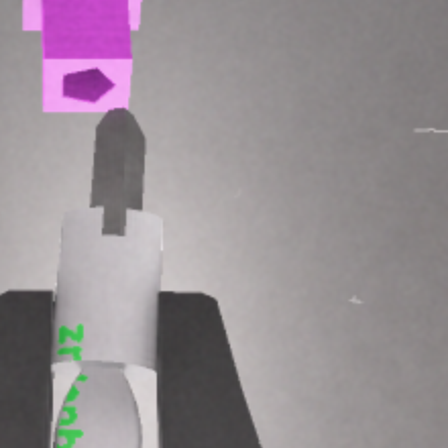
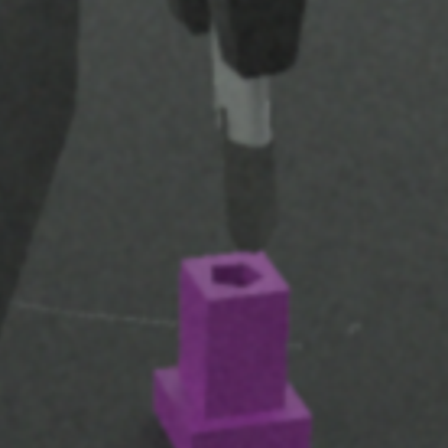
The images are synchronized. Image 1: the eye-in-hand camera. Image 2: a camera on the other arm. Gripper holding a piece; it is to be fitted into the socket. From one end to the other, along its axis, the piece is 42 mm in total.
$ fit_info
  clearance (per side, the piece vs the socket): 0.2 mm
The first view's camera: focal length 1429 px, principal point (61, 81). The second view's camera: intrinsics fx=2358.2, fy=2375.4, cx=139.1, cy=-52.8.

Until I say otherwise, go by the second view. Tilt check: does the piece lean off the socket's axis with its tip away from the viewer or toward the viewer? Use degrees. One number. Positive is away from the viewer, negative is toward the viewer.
-4

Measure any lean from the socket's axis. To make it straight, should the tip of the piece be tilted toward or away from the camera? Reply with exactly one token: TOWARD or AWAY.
AWAY

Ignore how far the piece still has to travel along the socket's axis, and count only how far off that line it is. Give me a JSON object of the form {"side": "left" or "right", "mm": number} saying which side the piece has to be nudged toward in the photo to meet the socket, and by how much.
{"side": "left", "mm": 1.6}

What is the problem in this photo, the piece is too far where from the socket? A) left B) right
B

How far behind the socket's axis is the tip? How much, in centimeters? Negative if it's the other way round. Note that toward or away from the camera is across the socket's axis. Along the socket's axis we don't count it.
-0.28

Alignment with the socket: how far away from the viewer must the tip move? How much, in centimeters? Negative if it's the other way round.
0.28

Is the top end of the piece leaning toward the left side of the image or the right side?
Left side
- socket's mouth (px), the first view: (86, 85)
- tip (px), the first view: (120, 114)
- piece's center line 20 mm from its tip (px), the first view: (108, 292)
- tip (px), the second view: (251, 249)
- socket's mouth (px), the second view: (234, 274)
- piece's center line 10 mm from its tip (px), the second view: (245, 151)
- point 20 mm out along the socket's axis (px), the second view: (239, 85)
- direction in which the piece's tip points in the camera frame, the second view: [0.07, 0.97, 0.25]
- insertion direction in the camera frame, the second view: [-0.01, 0.95, 0.32]
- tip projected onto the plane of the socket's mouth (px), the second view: (250, 288)
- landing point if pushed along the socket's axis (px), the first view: (118, 82)
